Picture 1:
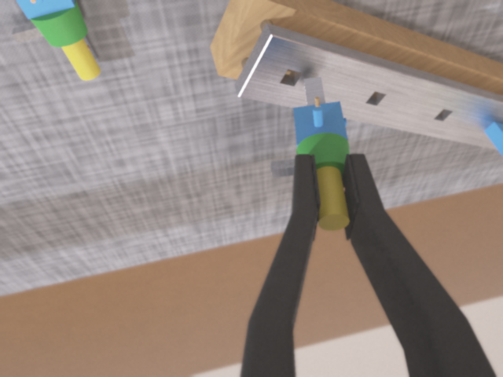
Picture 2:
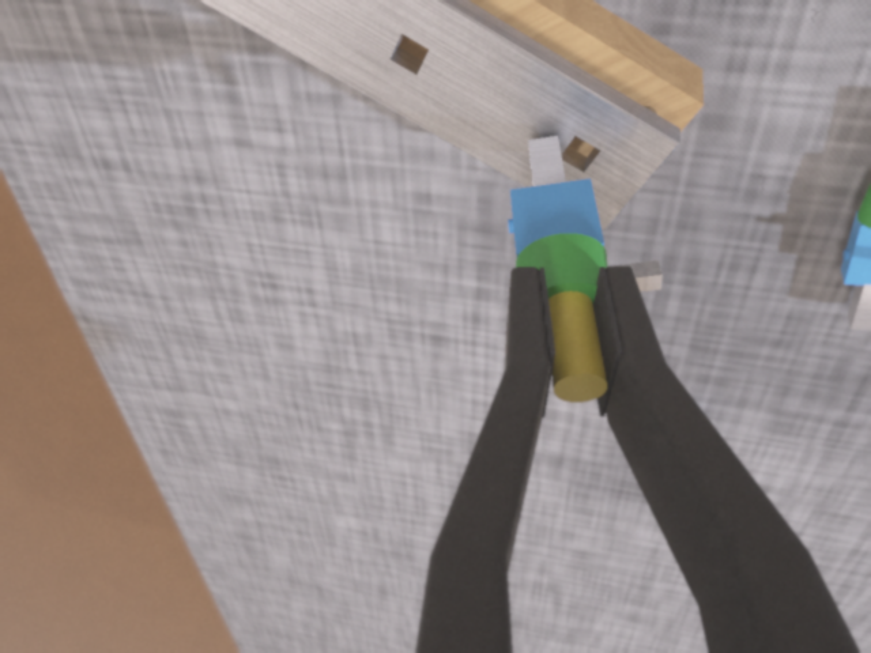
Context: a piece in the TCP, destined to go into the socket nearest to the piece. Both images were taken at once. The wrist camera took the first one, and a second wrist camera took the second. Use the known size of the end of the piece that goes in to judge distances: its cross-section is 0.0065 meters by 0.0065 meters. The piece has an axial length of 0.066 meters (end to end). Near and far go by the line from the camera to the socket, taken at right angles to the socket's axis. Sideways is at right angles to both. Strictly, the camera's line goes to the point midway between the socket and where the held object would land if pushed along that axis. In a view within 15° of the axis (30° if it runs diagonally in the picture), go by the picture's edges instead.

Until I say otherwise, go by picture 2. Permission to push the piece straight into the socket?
Not yet. Swing the piece's tail end 14° to the left and 4° toward the viewer, pivoting on its tip. Twist it 35° clockwise, as seen from its tail end. Shift the piece 8.0 mm to the right and 1.3 mm away from the viewer. Then slide it straight in.
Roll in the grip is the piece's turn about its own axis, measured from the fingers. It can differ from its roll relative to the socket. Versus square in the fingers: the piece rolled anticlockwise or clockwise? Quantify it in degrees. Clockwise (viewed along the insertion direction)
Anticlockwise, 9°
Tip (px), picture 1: (312, 84)
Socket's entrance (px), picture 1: (291, 78)
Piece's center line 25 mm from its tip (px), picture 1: (319, 127)
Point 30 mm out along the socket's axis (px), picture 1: (315, 134)
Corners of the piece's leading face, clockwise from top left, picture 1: (303, 78), (320, 76), (321, 90), (305, 92)
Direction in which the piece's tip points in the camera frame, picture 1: [0.00, -0.76, 0.65]
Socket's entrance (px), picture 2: (579, 154)
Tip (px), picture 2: (543, 149)
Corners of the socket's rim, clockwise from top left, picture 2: (575, 135), (601, 150), (584, 172), (558, 158)
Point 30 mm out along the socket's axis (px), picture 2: (564, 231)
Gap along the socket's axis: 3.3 mm
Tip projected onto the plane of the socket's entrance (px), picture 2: (545, 142)
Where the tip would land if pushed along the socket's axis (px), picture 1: (310, 79)
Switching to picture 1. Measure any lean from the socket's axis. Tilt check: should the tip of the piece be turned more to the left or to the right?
left
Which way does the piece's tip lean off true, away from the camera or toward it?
Away
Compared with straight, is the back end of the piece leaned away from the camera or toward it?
Toward the camera
